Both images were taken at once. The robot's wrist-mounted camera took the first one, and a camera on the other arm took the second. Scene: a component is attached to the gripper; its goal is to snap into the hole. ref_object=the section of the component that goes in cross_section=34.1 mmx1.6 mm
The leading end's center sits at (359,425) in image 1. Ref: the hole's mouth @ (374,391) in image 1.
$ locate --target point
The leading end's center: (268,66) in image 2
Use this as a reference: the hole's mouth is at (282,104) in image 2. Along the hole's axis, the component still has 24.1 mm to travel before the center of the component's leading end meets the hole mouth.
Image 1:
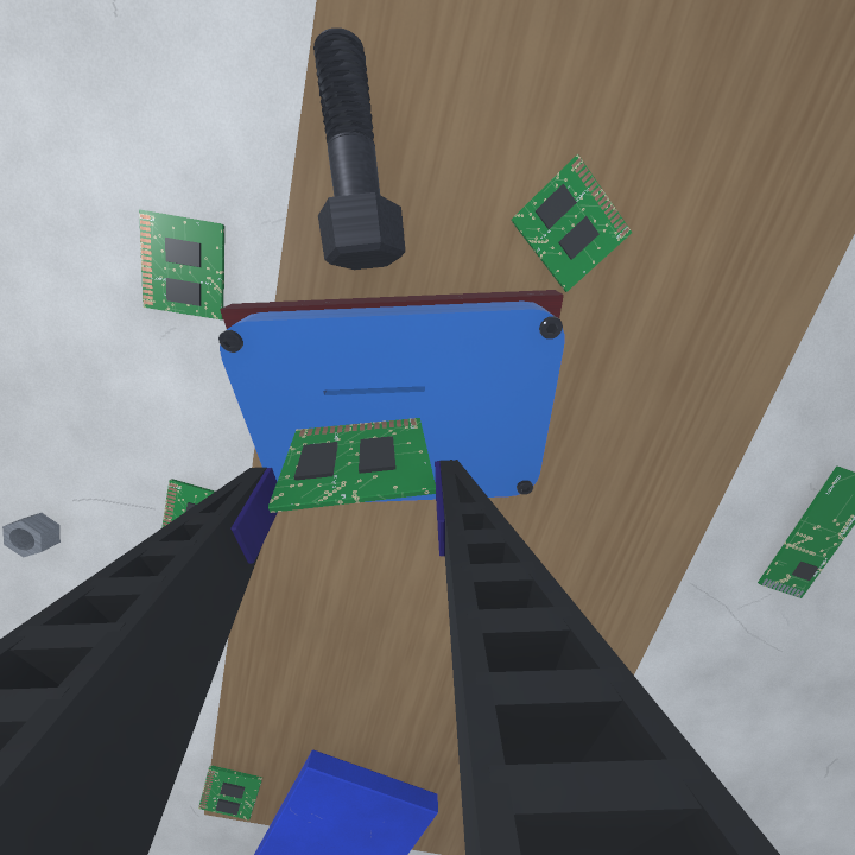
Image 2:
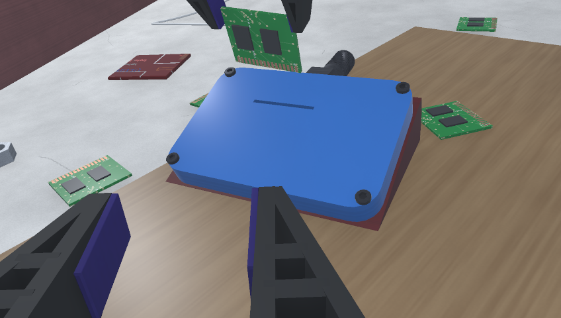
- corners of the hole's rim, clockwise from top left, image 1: (323,390), (424,386), (425,391), (324,395)
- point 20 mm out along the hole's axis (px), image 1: (366,420)
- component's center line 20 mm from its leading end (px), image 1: (356,469)
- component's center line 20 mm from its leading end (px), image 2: (260,31)
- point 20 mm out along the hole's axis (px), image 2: (272,74)
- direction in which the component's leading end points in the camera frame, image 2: [0.15, 0.60, 0.78]
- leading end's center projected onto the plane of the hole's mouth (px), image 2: (280,102)
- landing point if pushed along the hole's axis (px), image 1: (369,388)
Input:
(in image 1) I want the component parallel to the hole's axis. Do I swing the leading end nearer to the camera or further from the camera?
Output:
nearer
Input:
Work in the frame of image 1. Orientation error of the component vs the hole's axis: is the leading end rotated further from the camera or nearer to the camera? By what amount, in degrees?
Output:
further, 2.2°
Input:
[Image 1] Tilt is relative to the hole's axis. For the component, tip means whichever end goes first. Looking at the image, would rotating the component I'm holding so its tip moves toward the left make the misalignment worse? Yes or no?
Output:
Yes
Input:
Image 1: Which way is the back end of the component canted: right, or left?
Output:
It's canted right.
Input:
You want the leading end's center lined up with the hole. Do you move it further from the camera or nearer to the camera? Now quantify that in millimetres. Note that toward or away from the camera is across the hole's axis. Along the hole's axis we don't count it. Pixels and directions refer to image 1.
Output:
further, 0.3 mm
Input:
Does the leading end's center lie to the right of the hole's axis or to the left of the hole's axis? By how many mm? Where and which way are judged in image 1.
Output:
left, 1.6 mm
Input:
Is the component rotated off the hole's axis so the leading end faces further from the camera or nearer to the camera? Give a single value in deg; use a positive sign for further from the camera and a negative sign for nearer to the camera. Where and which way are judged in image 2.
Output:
+3.8
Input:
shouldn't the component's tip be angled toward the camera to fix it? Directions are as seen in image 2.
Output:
yes
